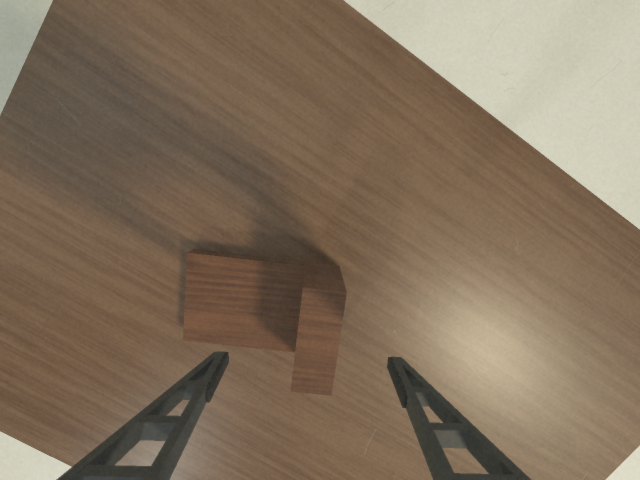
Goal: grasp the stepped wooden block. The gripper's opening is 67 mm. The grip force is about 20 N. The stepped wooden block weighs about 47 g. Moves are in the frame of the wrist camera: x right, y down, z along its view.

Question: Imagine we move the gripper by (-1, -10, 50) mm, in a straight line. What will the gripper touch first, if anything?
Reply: The stepped wooden block

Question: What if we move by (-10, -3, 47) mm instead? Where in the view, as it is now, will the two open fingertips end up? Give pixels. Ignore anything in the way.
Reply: (236, 321) and (352, 325)

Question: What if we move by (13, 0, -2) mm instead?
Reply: (259, 359) and (420, 364)

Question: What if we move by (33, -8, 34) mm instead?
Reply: (310, 318) and (436, 322)
